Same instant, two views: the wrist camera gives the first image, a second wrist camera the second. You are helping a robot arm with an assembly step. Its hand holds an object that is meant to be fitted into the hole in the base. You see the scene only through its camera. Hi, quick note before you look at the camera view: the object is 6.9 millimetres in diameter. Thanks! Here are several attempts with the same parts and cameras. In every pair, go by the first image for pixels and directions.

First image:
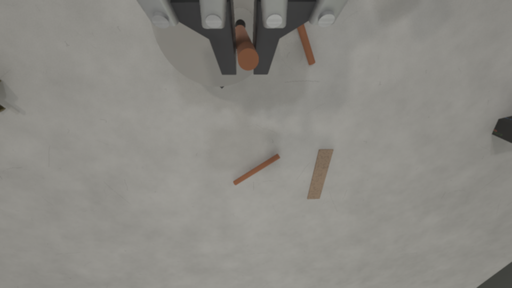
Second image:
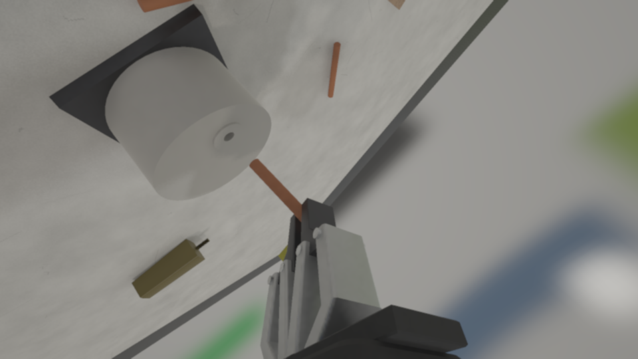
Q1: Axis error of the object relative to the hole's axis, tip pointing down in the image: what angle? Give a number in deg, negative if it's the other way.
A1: 0
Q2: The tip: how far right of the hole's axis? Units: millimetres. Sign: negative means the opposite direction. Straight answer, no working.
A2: 0
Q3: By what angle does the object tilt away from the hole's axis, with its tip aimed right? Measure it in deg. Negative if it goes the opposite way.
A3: -3
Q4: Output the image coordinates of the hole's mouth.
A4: (240, 25)
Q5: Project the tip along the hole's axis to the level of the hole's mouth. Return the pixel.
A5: (240, 27)
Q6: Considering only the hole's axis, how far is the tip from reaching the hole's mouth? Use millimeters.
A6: 23 mm

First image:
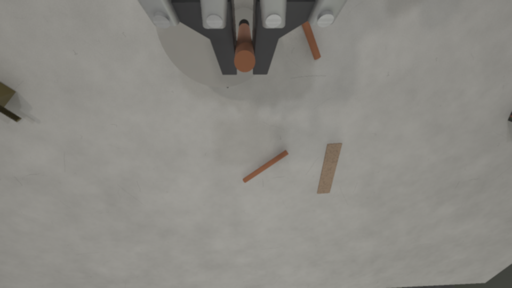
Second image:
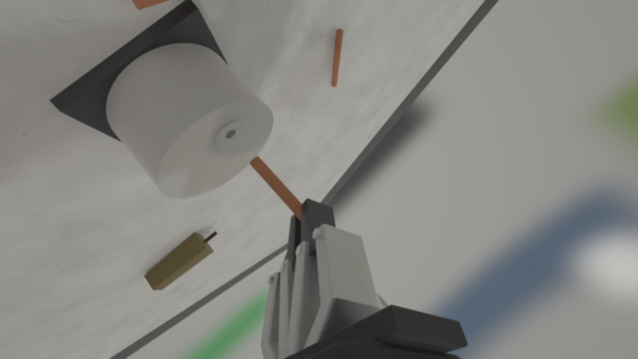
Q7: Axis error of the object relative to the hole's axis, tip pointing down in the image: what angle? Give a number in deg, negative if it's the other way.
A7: 0
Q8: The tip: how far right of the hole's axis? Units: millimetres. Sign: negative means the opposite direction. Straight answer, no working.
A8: 0
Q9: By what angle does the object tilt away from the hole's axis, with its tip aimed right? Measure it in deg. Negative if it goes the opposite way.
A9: 0
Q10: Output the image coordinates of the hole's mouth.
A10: (244, 25)
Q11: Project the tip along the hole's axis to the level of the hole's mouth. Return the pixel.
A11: (244, 25)
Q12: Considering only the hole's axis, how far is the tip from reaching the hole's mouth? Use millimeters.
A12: 22 mm

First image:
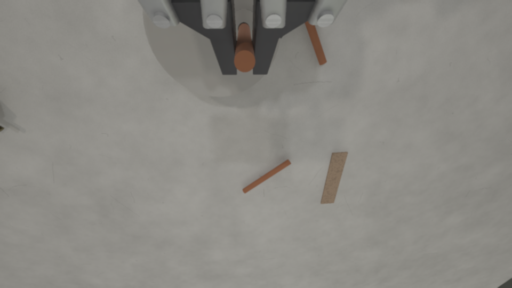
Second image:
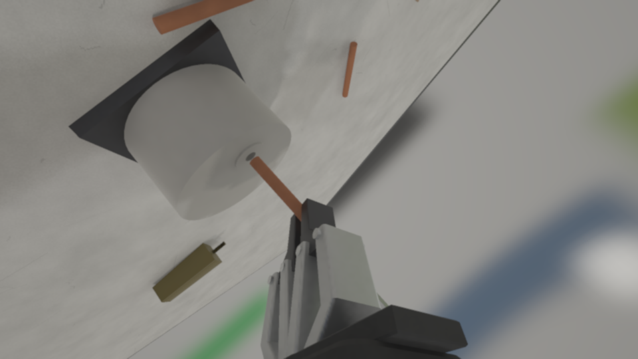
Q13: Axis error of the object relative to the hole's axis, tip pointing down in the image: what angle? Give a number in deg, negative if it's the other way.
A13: 0
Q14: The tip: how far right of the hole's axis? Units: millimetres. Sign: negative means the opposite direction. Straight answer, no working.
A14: 0
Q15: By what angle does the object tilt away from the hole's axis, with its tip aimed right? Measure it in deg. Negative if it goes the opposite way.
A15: 0
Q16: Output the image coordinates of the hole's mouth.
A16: (243, 29)
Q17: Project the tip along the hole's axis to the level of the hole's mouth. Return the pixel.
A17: (244, 29)
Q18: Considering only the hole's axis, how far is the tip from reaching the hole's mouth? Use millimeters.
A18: 3 mm

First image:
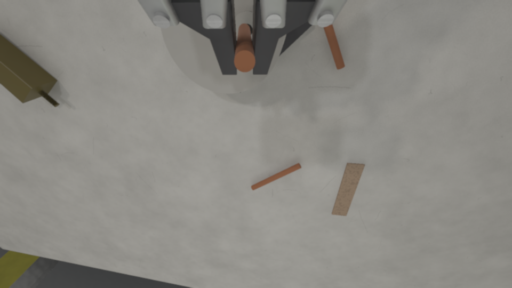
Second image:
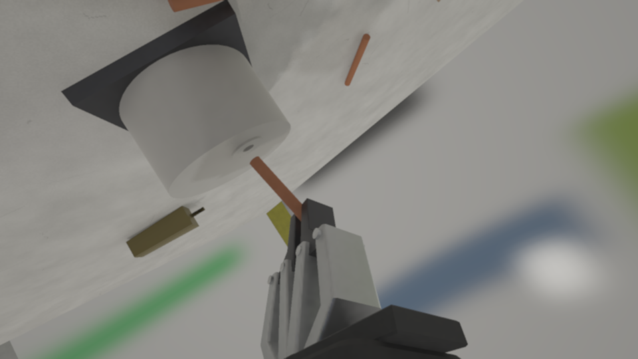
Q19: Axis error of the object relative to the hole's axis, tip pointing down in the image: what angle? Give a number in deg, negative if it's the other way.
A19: 1
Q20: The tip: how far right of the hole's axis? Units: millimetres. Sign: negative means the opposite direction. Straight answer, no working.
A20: 0
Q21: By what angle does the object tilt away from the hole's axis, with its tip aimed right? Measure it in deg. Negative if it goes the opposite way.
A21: -13
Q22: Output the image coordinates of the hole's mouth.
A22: (247, 30)
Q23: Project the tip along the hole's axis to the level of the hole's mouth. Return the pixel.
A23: (247, 27)
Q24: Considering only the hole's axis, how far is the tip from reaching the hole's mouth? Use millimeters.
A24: 8 mm

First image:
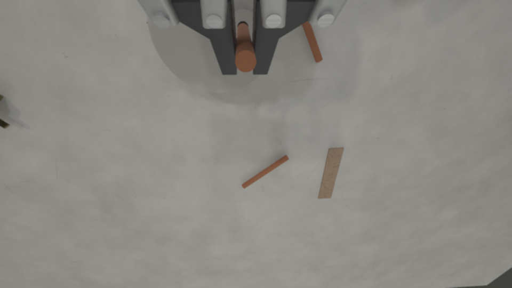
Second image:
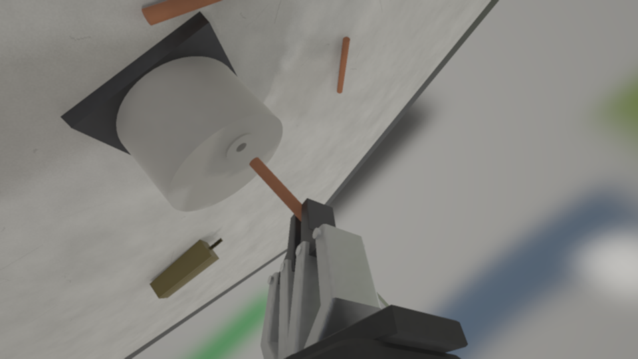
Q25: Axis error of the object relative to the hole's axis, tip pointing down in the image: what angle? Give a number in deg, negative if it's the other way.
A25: 0
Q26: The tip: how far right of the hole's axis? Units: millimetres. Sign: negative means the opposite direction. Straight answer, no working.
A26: 0
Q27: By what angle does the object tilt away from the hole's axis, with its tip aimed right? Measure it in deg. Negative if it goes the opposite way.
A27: 0
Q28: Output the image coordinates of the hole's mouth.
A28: (242, 27)
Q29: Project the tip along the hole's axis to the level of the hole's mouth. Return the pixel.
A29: (242, 27)
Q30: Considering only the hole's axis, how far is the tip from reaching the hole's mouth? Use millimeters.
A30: 12 mm

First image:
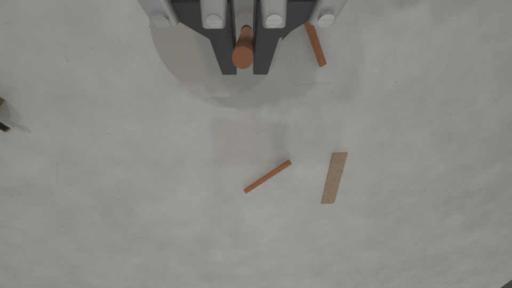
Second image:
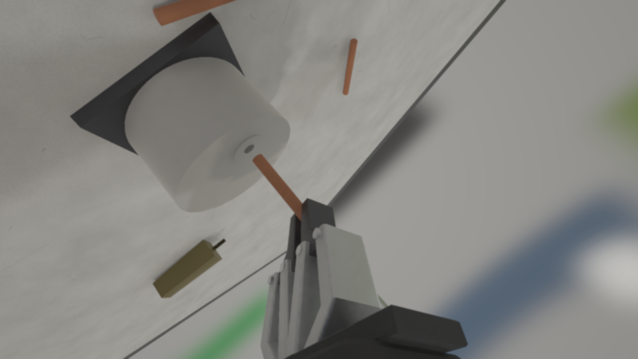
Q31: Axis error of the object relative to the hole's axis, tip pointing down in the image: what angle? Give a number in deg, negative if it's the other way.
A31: 1
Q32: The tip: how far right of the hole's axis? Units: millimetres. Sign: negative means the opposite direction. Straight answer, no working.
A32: 0
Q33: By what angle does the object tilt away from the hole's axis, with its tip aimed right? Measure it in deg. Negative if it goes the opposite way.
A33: 2
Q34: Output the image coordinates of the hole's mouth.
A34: (246, 31)
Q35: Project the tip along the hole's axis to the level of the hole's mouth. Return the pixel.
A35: (246, 31)
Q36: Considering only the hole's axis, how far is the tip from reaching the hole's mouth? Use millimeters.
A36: 7 mm
